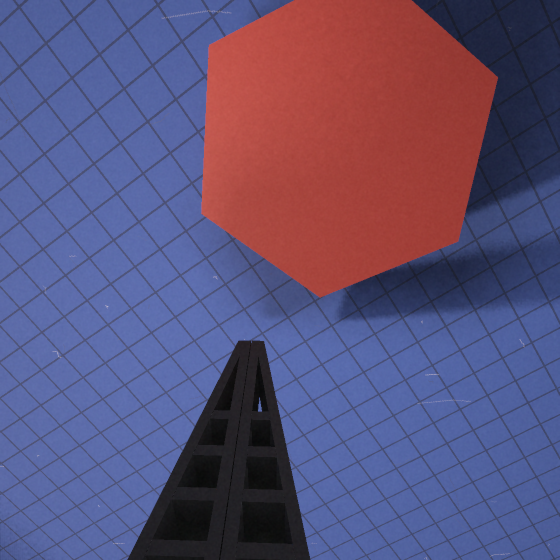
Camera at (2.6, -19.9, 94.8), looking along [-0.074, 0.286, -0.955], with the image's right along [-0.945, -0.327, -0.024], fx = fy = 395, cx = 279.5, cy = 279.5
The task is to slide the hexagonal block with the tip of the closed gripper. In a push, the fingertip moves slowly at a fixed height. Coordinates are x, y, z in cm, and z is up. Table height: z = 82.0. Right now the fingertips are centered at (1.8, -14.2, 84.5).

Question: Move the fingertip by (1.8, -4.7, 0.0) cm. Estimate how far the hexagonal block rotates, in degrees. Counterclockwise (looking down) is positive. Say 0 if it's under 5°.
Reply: -24

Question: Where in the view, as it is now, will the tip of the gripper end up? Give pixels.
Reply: (242, 183)

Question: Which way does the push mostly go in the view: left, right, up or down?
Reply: up

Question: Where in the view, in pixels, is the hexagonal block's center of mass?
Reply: (334, 150)

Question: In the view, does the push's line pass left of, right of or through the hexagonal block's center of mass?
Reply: Left of it

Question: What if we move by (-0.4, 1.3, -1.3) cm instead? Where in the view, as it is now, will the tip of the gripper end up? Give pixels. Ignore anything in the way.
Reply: (254, 377)

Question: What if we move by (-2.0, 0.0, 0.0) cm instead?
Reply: (314, 380)

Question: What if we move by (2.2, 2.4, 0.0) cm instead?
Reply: (159, 404)

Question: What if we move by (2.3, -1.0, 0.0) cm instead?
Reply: (184, 303)
